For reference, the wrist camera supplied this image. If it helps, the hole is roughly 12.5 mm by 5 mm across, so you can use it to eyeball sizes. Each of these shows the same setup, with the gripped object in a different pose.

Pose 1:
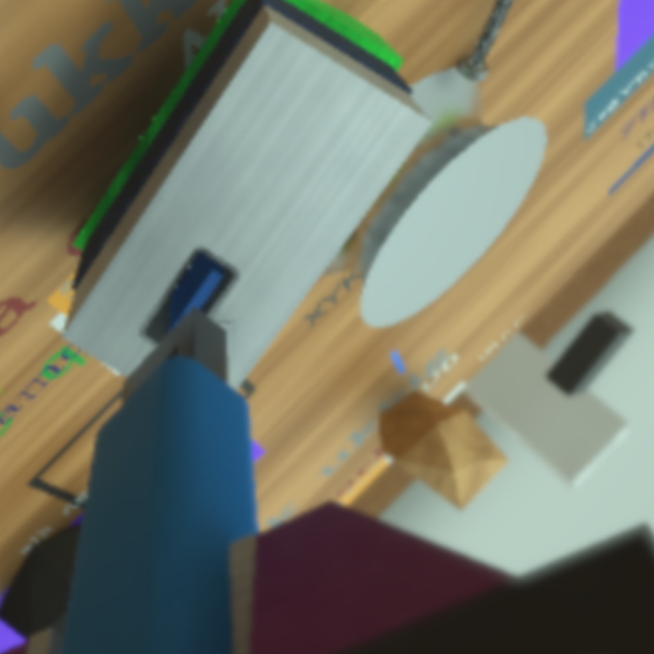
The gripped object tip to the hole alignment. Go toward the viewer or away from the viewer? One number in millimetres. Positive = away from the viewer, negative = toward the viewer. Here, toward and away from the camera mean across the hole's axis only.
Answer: -0.9

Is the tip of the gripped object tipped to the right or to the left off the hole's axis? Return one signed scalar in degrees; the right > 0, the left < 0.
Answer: 0

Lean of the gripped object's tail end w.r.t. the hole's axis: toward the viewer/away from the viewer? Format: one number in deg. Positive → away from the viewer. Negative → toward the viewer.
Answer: +4

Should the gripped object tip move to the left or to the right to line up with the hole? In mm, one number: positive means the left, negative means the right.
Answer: -1.3

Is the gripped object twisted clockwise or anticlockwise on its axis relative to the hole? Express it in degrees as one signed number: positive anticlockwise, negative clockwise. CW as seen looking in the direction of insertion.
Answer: -7
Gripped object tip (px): (174, 355)
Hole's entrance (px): (188, 303)
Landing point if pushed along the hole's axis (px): (177, 310)

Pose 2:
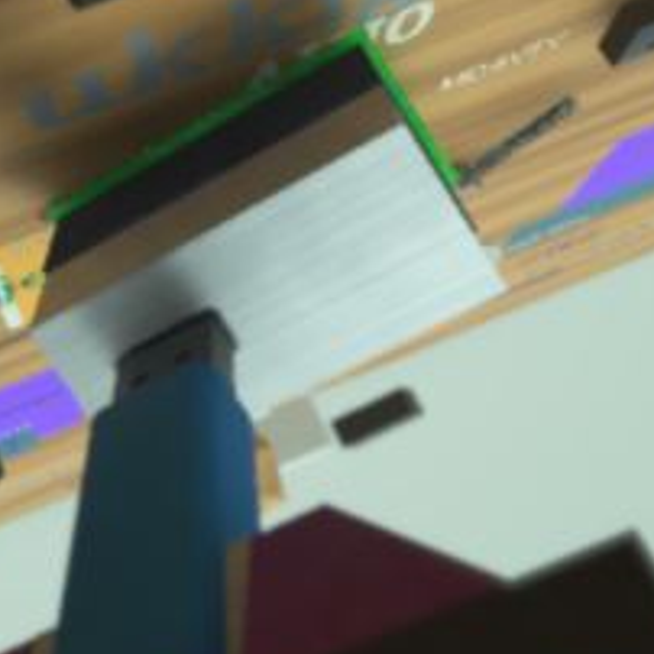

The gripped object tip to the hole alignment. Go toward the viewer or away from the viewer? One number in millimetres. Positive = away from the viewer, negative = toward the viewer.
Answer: 0.0

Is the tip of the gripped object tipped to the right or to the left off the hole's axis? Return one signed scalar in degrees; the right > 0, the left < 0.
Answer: 0

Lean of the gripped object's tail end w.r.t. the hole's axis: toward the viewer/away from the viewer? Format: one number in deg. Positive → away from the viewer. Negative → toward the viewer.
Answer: 0

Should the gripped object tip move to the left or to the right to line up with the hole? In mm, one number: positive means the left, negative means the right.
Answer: 0.0

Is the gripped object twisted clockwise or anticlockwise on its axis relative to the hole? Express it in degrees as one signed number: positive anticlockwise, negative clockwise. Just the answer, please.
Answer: 0
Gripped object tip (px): (174, 355)
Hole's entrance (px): (174, 355)
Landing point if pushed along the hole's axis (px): (174, 355)
